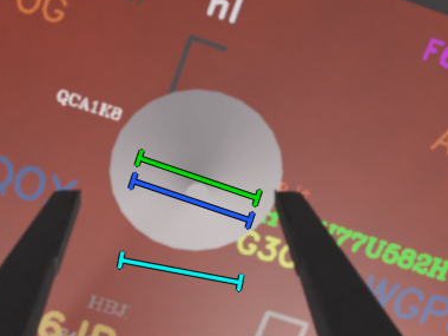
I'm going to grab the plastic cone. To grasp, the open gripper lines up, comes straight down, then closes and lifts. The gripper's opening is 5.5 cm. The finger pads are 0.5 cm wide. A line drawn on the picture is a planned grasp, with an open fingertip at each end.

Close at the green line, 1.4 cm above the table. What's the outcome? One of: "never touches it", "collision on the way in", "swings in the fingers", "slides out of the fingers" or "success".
slides out of the fingers
